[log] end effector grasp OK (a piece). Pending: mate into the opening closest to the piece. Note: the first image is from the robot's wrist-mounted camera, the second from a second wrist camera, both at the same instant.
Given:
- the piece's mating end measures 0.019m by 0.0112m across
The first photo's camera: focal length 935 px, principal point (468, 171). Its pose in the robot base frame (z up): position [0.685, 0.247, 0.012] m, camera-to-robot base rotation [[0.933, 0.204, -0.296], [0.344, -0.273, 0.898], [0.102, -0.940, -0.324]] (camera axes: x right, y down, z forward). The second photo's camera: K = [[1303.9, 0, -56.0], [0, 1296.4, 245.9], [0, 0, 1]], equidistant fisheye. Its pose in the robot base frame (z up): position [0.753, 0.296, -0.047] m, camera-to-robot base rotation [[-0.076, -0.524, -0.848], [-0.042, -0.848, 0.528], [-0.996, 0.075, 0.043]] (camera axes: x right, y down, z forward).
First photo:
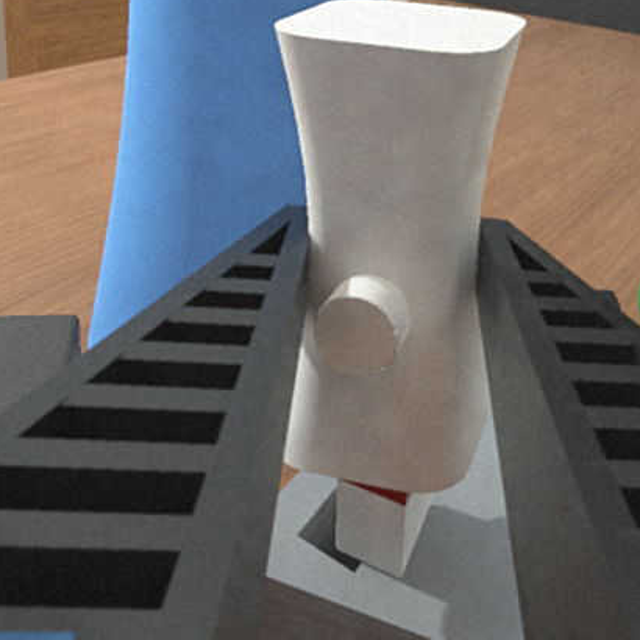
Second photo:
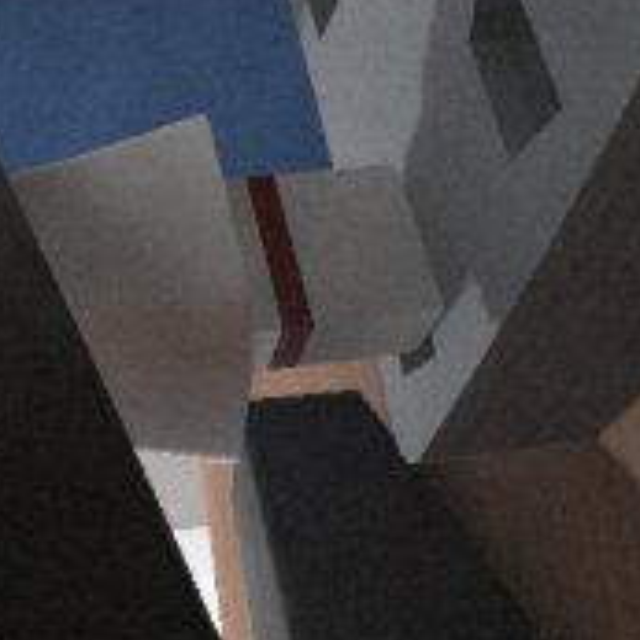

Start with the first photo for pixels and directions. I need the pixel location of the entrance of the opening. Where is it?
(349, 521)
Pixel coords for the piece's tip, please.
(383, 529)
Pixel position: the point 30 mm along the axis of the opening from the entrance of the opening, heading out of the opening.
(362, 353)
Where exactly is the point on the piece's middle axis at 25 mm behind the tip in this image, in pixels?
(390, 390)
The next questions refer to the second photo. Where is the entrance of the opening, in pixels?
(403, 298)
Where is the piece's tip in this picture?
(411, 268)
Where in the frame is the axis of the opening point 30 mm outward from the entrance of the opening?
(122, 322)
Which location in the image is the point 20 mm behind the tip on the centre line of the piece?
(220, 290)
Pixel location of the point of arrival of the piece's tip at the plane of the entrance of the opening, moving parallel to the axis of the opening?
(415, 268)
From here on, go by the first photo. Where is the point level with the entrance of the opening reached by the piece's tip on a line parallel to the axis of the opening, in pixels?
(383, 531)
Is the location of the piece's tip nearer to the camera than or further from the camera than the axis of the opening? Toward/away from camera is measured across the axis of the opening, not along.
Nearer
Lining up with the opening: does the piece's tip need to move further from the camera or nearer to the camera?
Further
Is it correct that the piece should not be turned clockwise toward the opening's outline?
No
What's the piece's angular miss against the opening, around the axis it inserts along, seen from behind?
8 degrees counterclockwise
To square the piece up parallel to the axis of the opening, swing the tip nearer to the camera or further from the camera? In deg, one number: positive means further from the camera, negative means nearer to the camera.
0
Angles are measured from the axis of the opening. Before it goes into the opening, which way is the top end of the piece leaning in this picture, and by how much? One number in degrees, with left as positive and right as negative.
2°
